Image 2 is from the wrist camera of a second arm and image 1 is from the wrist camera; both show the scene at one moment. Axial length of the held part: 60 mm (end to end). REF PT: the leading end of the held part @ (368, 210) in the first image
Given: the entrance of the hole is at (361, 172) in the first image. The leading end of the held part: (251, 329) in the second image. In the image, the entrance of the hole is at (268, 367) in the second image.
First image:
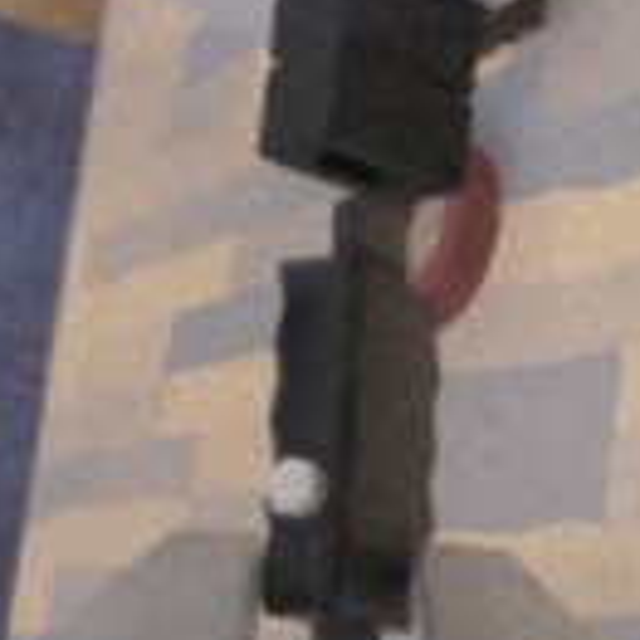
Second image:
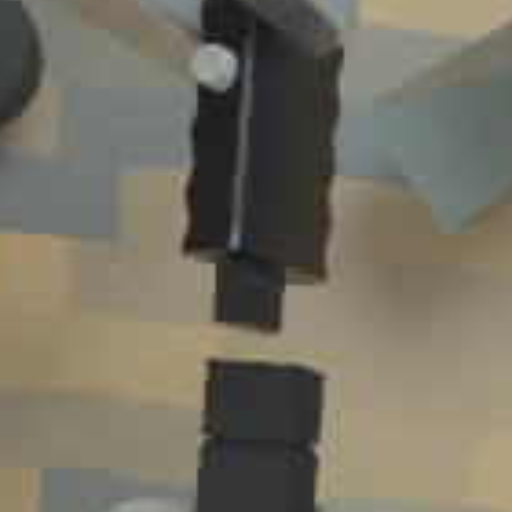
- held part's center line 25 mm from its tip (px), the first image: (350, 549)
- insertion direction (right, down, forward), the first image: [0.10, -0.98, 0.18]
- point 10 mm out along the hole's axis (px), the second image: (277, 259)
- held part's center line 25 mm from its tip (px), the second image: (272, 62)
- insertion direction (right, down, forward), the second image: [-0.08, 1.00, -0.01]
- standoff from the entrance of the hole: 3.4 mm
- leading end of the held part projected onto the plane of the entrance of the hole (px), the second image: (248, 365)
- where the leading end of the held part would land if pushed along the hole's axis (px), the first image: (372, 166)
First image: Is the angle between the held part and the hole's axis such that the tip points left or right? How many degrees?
left, 3°
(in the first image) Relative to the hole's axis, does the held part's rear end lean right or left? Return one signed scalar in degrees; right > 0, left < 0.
+3
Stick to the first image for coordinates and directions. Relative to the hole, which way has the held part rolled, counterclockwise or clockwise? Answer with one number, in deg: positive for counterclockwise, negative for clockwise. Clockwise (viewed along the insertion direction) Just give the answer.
-23
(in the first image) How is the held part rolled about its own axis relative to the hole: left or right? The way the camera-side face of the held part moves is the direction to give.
right
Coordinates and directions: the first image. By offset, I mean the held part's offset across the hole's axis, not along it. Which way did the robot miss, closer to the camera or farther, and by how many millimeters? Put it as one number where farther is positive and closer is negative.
-1.7 mm
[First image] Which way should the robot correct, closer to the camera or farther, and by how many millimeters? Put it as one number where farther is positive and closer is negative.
+1.7 mm
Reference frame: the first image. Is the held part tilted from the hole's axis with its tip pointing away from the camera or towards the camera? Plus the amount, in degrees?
towards, 1°
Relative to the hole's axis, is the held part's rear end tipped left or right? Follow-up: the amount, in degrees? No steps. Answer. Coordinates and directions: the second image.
0°
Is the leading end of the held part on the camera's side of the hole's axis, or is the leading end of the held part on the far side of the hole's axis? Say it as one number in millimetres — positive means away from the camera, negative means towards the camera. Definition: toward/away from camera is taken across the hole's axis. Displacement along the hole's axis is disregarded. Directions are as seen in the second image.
-0.1
